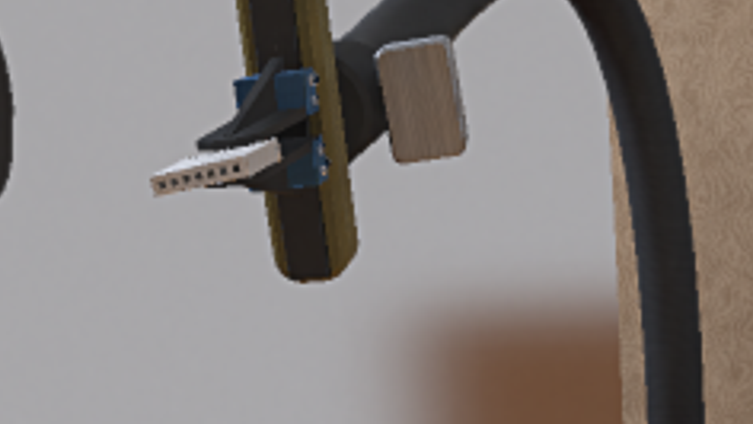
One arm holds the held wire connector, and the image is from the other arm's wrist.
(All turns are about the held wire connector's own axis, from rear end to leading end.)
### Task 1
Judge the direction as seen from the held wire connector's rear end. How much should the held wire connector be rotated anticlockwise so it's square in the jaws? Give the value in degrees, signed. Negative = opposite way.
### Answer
5
